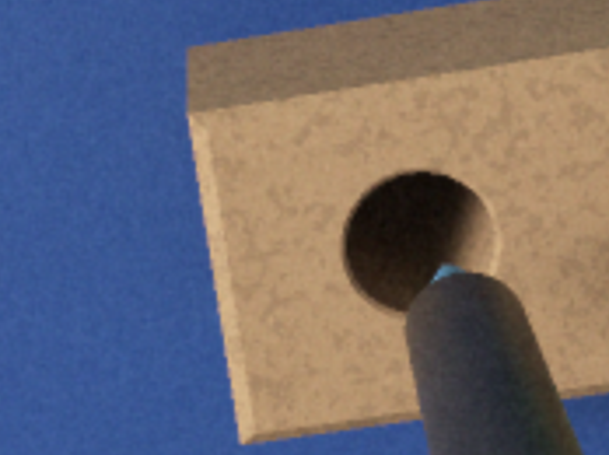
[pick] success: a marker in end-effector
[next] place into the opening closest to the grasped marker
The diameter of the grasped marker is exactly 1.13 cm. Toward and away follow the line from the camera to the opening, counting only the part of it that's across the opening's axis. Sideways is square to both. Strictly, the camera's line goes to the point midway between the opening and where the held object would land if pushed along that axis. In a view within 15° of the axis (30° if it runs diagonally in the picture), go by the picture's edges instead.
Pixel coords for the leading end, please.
[447, 267]
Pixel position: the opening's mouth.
[421, 245]
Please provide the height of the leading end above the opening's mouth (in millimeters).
12.2 mm
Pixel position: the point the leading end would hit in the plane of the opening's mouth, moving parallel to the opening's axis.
[431, 235]
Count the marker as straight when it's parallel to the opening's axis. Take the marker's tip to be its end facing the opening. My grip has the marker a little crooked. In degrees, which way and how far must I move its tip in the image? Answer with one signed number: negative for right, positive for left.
2.6°
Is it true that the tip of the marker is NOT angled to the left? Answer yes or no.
yes
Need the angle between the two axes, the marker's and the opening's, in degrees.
2.6°
